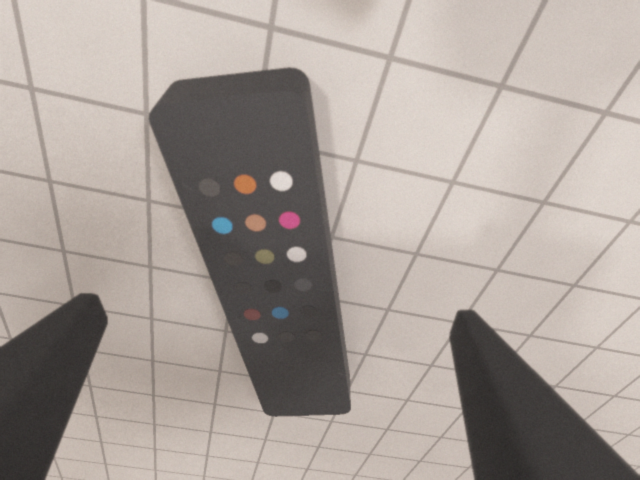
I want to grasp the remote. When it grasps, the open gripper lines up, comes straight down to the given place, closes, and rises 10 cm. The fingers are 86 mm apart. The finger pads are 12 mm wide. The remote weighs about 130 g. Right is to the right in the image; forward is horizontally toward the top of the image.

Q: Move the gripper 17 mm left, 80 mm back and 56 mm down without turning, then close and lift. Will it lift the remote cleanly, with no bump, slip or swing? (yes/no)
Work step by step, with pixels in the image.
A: Open fingertips: [171, 329] and [358, 338]
Their height above the table: 14 mm
Way in: clear.
The fingers overlap it by 6 mm from their tips.
Width at the pads: 47 mm
Once gripped, the pads press on it head-on.
Weight: about 130 g
Center of mass: [280, 289], 25 mm horizontally from the middle of where it's gripped
The pads can hold that.
Answer: yes
